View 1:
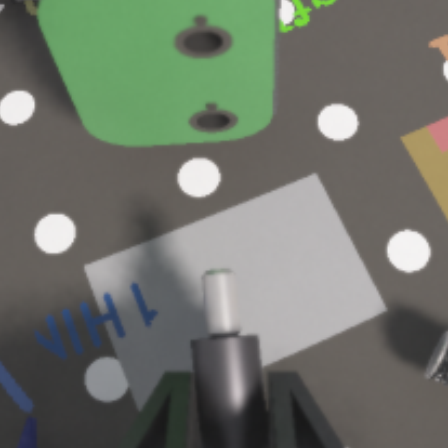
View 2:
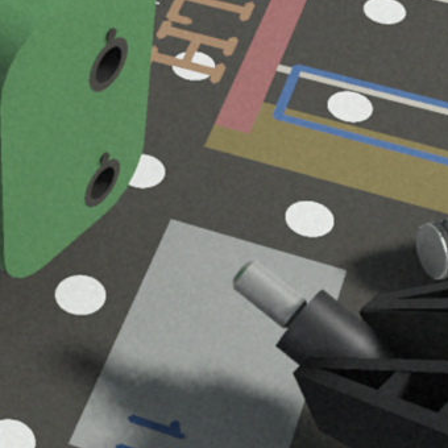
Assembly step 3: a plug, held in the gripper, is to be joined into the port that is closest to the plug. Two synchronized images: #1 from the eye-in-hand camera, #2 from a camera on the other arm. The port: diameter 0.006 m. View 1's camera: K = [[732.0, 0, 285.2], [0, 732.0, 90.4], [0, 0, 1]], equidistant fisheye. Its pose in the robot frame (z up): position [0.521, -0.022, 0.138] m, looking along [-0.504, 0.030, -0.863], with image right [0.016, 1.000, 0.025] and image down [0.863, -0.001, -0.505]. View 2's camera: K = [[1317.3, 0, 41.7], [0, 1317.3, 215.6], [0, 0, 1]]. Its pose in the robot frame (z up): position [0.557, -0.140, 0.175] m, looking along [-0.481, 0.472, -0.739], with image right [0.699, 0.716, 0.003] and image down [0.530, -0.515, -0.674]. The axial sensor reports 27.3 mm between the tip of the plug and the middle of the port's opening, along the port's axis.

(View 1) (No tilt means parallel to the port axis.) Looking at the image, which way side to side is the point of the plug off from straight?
Left
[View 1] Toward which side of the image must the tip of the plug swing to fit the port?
Right
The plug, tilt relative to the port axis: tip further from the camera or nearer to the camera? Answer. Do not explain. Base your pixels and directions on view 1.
nearer
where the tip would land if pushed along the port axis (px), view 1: (209, 120)
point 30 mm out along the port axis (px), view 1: (222, 286)
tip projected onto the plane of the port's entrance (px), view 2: (100, 183)
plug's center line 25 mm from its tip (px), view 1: (233, 423)
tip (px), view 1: (218, 269)
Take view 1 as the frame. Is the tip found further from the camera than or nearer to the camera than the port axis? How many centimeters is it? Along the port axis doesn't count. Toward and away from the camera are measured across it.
0.0 cm
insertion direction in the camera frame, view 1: [-0.09, -0.86, 0.50]
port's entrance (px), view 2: (102, 183)
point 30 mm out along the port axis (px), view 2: (257, 279)
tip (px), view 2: (240, 271)
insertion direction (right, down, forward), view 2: [-0.75, -0.49, 0.44]
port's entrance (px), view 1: (213, 121)
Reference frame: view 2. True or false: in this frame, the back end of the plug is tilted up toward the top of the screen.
False
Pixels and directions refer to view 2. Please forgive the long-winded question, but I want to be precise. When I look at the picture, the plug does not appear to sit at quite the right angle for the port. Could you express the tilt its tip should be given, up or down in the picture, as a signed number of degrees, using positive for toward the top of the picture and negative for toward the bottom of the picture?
-7°
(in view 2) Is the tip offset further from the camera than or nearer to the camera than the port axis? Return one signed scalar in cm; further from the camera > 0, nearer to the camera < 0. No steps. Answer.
-0.1
